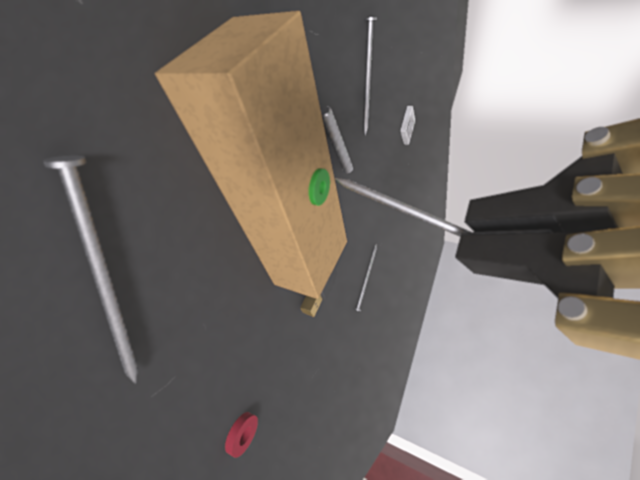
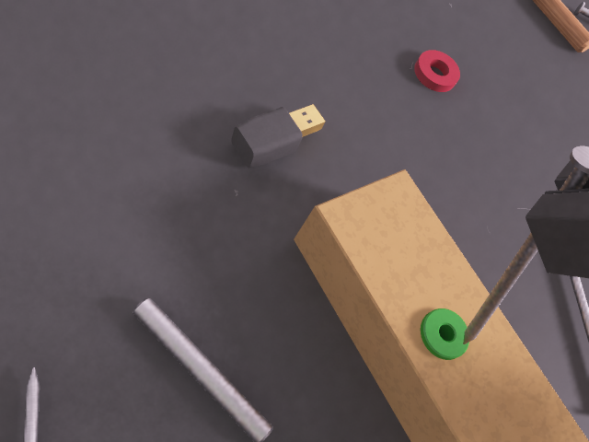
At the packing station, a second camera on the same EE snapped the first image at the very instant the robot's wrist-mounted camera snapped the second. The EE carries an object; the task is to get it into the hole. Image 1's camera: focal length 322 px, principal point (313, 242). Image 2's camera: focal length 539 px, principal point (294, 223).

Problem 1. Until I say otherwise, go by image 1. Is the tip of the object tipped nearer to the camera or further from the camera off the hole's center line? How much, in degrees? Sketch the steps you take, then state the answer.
If it were straight, the object would be seen about 67° from end-on
It's seen about 78° from end-on
Its rear end leans 78 - 67 = 11° further from the camera, so its tip points nearer to the camera
=> Nearer, 11 degrees
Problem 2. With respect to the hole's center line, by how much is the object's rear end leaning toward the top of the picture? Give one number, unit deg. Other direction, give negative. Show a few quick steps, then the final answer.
Tip at (335, 178)
30 mm back along its center line: (415, 212)
If it were straight, that would be at (421, 191)
The difference has a component of 22.1 px toward the bottom of the picture
At about 3.12 px/mm, that's 22.1 / 3.12 = 7.1 mm
Its rear end leans asin(7.1 / 30) = 14° that way, so its tip points toward the top of the picture
=> -14
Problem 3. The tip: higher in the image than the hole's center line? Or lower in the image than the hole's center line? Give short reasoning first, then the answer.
Tip at (335, 178), hole at (322, 187)
Gap along the axis ≈ 5.3 mm
Pushed straight in, it lands at (321, 176)
Its miss has a component of 10.9 px toward the top of the picture
Scale that way ≈ 2.78 px/mm
Offset = 10.9 / 2.78 = 3.9 mm
=> Higher
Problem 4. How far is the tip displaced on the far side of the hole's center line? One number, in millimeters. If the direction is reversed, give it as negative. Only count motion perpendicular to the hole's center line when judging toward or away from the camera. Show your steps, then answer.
Image 1: tip at (335, 178), hole at (322, 187)
Image 2: tip at (463, 343), hole at (447, 332)
Let g be the gap along the axis, d the offset away from image 1's camera, and s the offset downward in image 1
s ≈ -3.9 mm
In image 1 it looks 3.9 mm out along the axis: 0.9 g + 0.43 d + 0.01 s = 3.9
In image 2 it looks 2.2 mm out along the axis: 0.56 g - 0.62 d + 0.54 s = 2.2
Solving: g = 5.4 mm, d = -2.1 mm
=> -2.1
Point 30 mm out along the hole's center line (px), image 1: (403, 201)
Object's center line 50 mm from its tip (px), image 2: (556, 209)
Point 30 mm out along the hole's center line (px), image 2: (515, 297)
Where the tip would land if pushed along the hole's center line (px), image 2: (453, 348)
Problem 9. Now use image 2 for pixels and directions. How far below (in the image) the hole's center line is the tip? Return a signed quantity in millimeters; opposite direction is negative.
4.4
